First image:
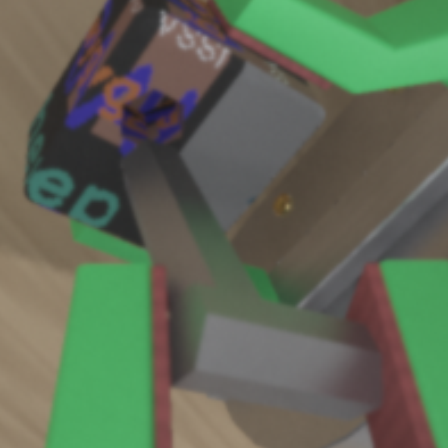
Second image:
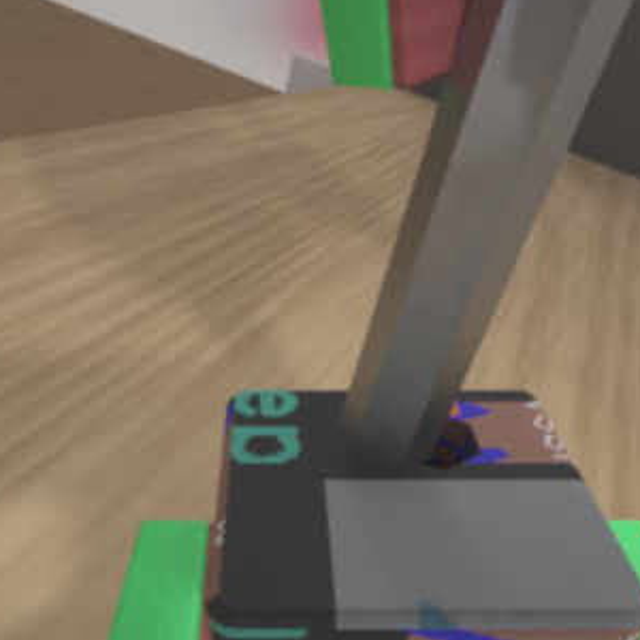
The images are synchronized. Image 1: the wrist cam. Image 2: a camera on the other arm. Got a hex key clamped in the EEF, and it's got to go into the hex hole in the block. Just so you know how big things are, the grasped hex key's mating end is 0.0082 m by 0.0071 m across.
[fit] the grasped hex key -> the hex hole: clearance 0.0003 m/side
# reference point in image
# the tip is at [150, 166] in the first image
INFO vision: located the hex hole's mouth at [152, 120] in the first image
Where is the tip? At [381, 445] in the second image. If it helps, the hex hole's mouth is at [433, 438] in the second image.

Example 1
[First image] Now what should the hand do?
Tilt the hex key's tail end 6.2 degrees left and 9.7 degrees farther from the camera, pivoting on its tip. Twist it 10.0 degrees clockwise, as seen from its tail end. Move the hex key 1.3 mm right and 5.7 mm closer to the camera. Then slide it straight in.
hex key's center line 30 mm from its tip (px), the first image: [210, 303]
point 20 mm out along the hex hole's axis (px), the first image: [172, 223]
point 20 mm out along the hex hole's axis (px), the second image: [479, 208]
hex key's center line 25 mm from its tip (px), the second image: [504, 118]
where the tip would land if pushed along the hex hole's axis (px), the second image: [380, 458]
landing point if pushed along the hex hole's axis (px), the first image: [149, 160]
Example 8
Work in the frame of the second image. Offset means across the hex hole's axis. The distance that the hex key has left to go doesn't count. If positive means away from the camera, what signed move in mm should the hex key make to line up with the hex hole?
+4.0 mm
